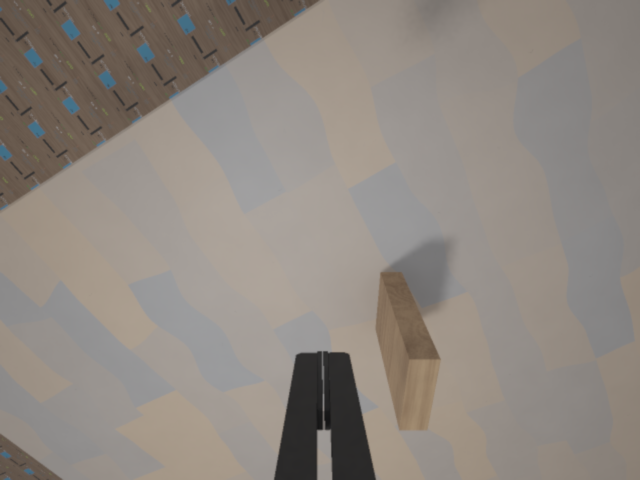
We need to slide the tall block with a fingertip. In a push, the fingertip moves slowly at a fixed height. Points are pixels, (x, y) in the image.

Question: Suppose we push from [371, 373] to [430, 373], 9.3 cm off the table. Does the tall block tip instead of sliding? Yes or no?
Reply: Yes
